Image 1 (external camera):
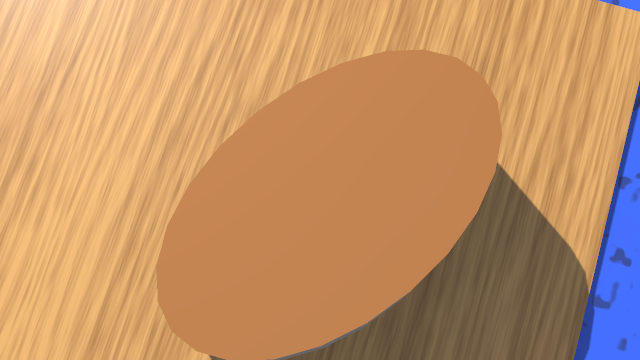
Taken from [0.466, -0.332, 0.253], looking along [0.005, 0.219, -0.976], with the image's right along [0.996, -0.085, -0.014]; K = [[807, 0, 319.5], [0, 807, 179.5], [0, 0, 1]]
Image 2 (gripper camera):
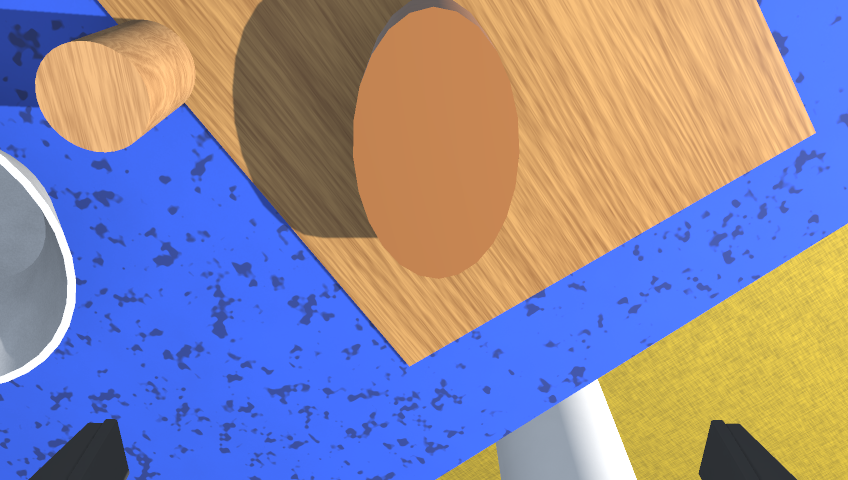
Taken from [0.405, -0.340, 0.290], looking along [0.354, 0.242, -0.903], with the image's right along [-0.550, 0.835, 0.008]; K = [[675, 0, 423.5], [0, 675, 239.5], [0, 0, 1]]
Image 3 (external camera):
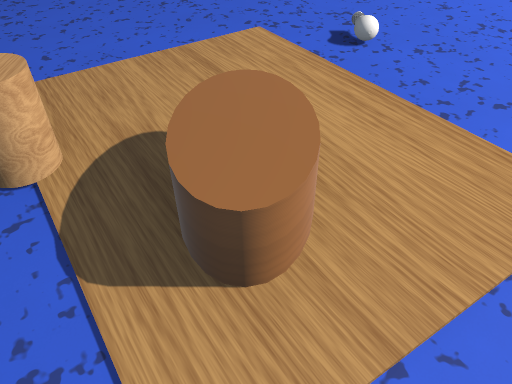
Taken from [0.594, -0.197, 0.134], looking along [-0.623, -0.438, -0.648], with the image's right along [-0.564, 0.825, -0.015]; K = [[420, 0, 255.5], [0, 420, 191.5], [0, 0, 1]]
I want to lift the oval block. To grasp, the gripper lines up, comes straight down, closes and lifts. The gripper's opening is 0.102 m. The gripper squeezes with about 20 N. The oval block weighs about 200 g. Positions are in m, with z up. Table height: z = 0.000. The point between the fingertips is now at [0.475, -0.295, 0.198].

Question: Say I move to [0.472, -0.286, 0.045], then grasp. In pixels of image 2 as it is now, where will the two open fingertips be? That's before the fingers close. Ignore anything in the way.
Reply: [306, 167] and [572, 168]

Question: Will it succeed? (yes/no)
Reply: no
